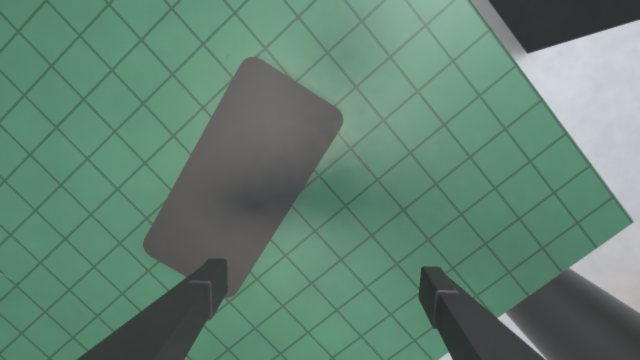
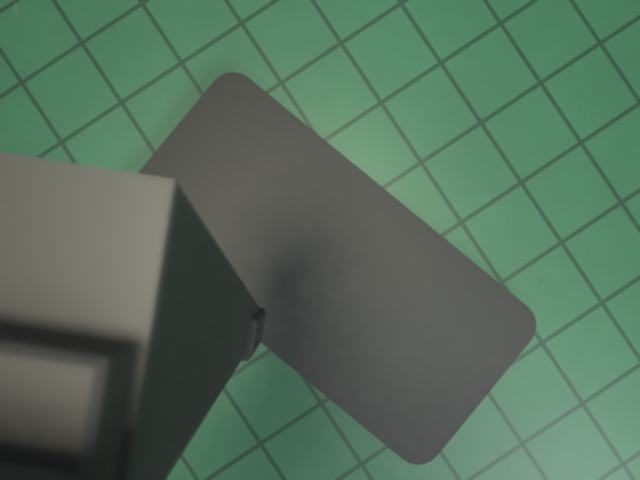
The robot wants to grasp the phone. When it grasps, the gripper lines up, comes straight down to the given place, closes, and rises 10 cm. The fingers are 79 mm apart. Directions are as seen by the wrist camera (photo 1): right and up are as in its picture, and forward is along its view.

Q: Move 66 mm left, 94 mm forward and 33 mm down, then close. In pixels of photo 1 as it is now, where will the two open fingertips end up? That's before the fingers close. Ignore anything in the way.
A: [168, 284] and [282, 289]

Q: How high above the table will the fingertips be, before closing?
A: 8 mm

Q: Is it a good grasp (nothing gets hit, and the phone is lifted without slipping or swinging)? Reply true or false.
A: false
